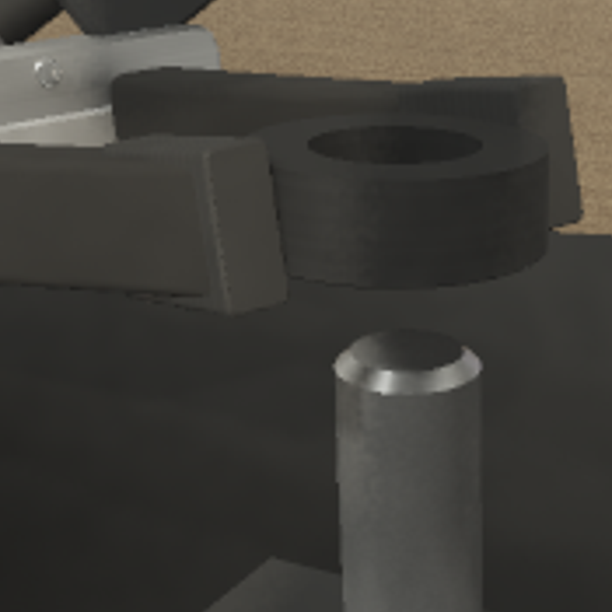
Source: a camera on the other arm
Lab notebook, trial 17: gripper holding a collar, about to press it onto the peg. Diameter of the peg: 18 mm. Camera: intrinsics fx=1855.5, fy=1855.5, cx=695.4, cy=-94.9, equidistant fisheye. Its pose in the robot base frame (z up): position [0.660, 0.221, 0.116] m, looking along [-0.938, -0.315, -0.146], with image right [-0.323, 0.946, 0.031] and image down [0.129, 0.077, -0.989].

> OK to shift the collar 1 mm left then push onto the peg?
Not yet. That move goes the wrong way. Tilt the collar's tail end 3.5 degrees towards the camera, pivoting on its lower end. Shift the collar 1 mm right. Then guide it straight on.
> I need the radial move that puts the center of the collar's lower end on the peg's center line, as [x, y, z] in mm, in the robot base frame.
[-0.2, 1.3, 0.0]
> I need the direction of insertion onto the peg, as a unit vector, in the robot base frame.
[0.00, 0.00, -1.00]
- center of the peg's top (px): (407, 350)
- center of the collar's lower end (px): (395, 245)
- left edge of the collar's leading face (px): (243, 244)
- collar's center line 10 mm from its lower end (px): (395, 164)
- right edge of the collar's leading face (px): (547, 245)
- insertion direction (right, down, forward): [-0.03, 0.99, 0.15]
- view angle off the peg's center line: 67.7 degrees
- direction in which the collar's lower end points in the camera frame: [-0.03, 1.00, 0.09]
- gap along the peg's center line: 13 mm
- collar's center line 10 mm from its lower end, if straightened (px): (394, 166)
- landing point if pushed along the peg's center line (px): (397, 348)
